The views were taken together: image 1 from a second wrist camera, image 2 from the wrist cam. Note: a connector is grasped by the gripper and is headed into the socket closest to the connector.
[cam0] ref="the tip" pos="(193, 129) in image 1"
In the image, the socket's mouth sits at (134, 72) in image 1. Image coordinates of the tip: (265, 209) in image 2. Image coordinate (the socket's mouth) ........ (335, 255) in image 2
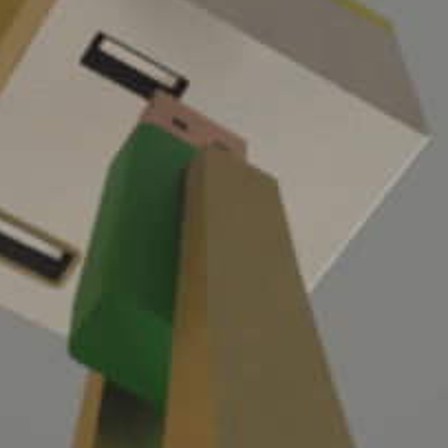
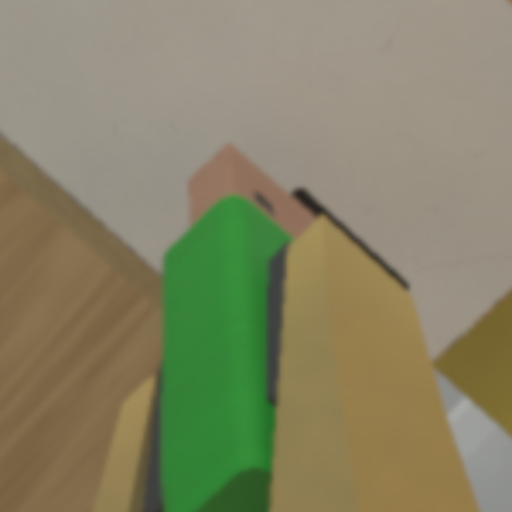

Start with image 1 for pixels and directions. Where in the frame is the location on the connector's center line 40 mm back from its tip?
(164, 335)
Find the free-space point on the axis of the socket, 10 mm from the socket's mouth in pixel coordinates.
(131, 112)
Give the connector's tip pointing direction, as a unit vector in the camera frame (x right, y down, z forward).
[0.05, -0.41, 0.91]
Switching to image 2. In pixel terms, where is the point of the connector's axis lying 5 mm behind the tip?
(268, 240)
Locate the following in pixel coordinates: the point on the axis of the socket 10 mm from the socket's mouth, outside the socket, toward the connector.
(338, 314)
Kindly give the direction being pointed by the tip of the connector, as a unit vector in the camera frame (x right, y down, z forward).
[-0.03, -0.30, 0.95]
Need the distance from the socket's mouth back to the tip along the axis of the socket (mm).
5 mm
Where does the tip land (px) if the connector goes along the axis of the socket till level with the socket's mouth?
(265, 183)
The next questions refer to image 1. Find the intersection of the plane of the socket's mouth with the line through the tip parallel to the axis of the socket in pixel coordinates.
(193, 109)
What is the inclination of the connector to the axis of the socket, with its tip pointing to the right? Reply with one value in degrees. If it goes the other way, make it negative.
4
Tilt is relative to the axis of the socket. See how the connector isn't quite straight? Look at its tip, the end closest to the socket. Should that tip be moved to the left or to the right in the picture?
Left
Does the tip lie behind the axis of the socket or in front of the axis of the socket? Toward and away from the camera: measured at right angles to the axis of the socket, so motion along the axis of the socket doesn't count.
behind
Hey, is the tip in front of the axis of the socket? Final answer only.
no
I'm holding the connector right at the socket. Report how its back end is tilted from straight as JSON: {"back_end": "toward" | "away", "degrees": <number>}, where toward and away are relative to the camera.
{"back_end": "toward", "degrees": 2}
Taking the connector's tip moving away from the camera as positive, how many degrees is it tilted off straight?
2°
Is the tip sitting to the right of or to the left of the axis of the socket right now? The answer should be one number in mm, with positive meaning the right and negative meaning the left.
7
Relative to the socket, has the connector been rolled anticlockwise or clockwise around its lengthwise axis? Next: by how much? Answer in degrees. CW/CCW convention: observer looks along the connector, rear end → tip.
0°
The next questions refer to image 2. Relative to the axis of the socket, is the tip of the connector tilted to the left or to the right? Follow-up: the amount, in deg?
left, 3°
